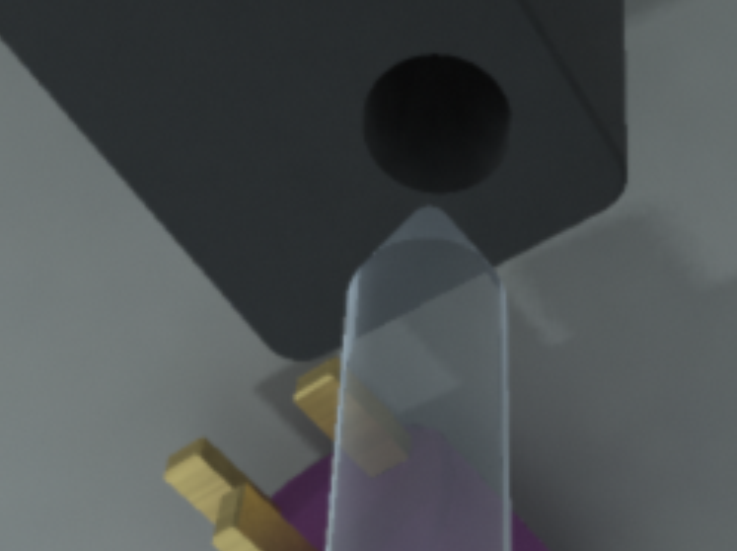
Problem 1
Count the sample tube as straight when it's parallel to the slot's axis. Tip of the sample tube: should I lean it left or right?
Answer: Right.
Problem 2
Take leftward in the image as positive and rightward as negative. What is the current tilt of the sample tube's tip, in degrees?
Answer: 2°
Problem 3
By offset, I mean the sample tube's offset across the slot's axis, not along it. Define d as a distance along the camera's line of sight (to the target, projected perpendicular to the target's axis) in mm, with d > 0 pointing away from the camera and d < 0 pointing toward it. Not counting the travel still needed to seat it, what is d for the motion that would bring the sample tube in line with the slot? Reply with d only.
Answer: -1
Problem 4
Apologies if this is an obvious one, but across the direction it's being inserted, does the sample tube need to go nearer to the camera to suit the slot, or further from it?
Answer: nearer
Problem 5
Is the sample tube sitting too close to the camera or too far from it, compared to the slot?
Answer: Too far
